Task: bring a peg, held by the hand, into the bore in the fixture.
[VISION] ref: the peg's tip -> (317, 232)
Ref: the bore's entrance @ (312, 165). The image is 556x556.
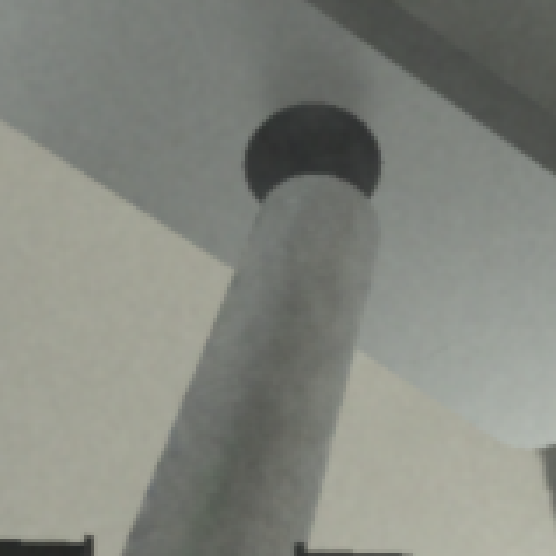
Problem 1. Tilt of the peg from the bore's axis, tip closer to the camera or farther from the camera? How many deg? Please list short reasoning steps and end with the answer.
Tip at (317, 232)
50 mm back along its center line: (248, 450)
If it were straight, that would be at (317, 487)
The difference has a component of 32.4 px closer to the camera
At about 8.32 px/mm, that's 32.4 / 8.32 = 3.9 mm
Its rear end leans asin(3.9 / 50) = 4° that way, so its tip points farther from the camera
So: Farther, 4 deg
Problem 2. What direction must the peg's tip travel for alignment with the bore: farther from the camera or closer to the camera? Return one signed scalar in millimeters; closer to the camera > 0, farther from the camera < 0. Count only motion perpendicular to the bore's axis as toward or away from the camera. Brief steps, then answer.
Tip at (317, 232), bore at (312, 165)
Gap along the axis ≈ 18.5 mm
Pushed straight in, it lands at (317, 162)
Its miss has a component of 2.7 px closer to the camera
Scale that way ≈ 6.83 px/mm
Offset = 2.7 / 6.83 = 0.4 mm
So: -0.4
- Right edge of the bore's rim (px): (381, 165)
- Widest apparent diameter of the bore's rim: 138 px
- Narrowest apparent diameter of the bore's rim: 122 px
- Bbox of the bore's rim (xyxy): [243, 102, 382, 225]
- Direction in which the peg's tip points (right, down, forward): [0.20, -0.44, 0.87]
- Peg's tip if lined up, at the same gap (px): (312, 235)
